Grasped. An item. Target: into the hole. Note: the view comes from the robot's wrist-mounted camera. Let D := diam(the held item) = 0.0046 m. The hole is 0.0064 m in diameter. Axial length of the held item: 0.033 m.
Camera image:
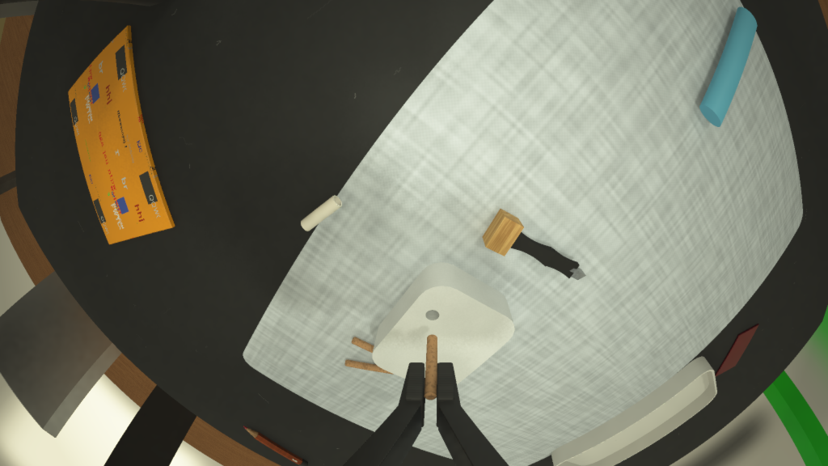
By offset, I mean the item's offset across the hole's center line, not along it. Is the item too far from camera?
Yes
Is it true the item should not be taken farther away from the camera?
Yes
